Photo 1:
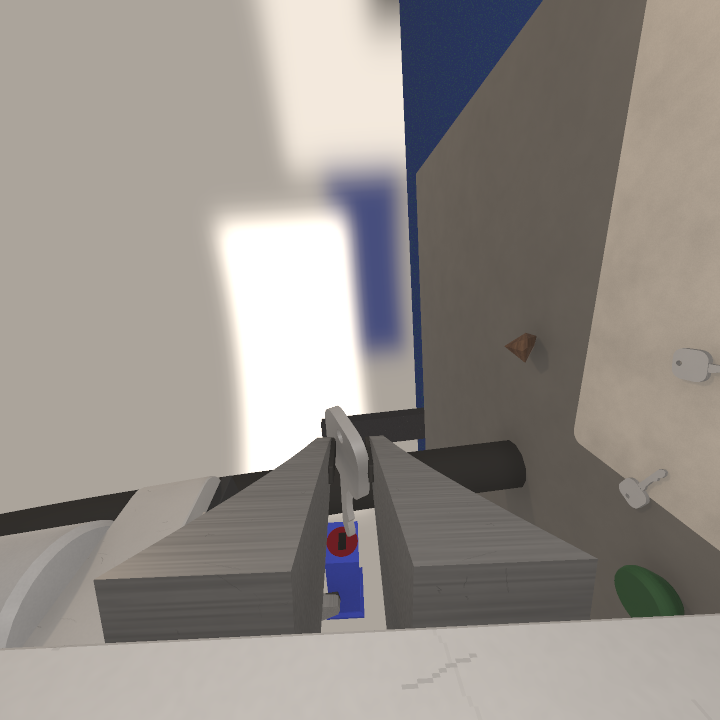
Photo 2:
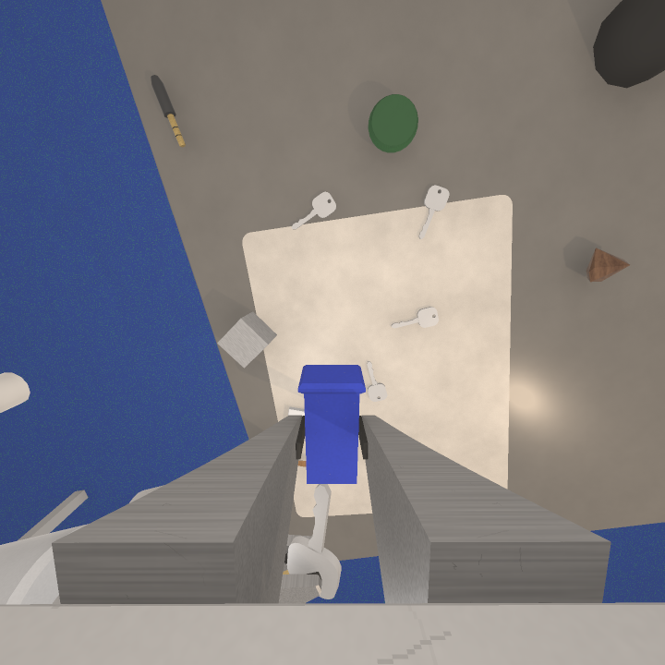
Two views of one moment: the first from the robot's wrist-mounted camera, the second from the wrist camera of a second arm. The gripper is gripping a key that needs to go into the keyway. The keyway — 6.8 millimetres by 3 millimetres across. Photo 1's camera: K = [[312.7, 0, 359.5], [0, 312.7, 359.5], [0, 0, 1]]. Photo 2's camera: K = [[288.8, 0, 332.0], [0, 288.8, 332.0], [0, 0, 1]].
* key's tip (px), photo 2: (323, 483)
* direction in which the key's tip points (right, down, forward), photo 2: [0.11, -0.95, -0.30]

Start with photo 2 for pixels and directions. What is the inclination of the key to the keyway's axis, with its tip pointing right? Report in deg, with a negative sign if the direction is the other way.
6.1

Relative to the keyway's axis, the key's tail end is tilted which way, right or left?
left
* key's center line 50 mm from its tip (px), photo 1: (345, 434)

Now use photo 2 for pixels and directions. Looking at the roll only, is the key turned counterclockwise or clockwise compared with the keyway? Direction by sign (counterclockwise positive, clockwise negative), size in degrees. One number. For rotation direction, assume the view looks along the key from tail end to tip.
24.7
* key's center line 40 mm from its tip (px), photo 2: (313, 561)
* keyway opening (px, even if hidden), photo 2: (331, 469)
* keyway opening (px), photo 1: (342, 541)

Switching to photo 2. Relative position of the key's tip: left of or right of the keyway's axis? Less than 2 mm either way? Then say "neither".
left

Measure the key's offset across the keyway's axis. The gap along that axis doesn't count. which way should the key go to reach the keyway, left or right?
right
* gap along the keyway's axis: 9.1 mm
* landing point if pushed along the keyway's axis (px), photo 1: (350, 548)
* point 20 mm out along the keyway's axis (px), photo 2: (331, 514)

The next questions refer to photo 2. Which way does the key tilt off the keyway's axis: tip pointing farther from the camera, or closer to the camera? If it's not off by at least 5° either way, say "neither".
neither
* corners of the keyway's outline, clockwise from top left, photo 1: (338, 532), (346, 532), (346, 549), (338, 550)

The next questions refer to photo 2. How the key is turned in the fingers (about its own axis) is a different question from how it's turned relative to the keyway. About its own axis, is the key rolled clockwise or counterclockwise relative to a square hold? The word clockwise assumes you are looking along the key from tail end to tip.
counterclockwise

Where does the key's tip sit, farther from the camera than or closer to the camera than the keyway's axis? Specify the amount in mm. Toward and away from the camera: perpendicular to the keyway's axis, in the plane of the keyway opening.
farther, 3.2 mm

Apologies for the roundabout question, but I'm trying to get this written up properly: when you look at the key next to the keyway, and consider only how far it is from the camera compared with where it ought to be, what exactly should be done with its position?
Move it closer to the camera
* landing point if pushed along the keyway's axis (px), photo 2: (323, 463)
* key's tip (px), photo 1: (349, 532)

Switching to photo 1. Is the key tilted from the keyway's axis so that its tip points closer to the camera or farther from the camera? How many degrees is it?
farther, 6.2°

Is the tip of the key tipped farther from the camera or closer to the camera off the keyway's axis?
farther
